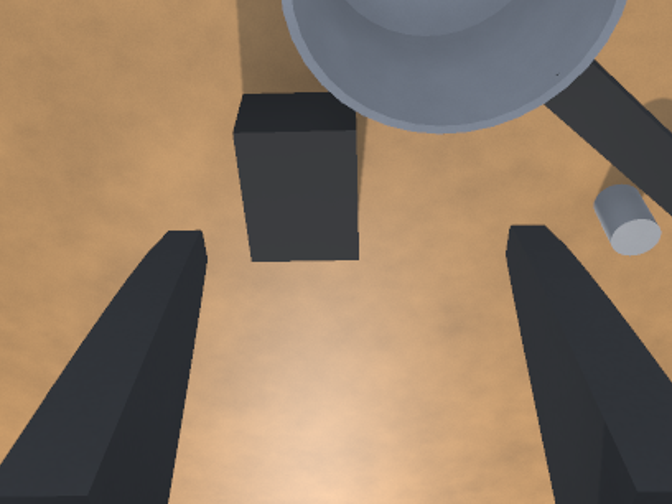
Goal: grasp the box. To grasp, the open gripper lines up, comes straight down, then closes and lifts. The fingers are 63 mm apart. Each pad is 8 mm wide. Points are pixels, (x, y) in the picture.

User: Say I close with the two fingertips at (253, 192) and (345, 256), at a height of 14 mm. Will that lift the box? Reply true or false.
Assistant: false
